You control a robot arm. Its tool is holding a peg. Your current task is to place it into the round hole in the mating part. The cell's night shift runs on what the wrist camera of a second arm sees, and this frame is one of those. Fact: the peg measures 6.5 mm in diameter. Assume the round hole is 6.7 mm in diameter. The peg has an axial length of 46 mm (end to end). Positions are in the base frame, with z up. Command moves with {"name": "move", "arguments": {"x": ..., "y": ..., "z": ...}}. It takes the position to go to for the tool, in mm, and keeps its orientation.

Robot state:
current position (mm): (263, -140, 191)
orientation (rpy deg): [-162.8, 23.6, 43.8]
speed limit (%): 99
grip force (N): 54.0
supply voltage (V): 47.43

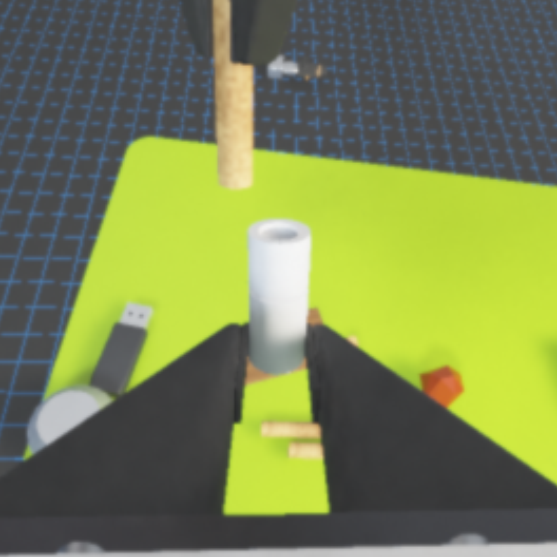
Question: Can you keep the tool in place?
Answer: {"name": "move", "arguments": {"x": 263, "y": -140, "z": 191}}
